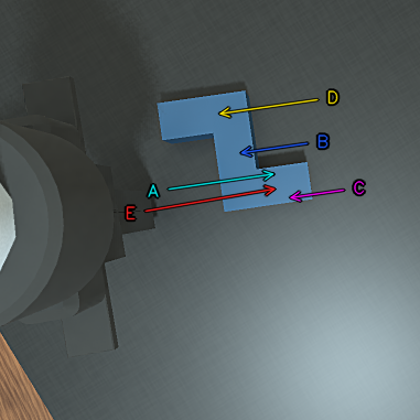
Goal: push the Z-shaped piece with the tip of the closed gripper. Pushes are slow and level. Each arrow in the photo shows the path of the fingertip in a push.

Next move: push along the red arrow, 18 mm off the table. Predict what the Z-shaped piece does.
It slides, and turns counterclockwise by about 40° (seen from above).
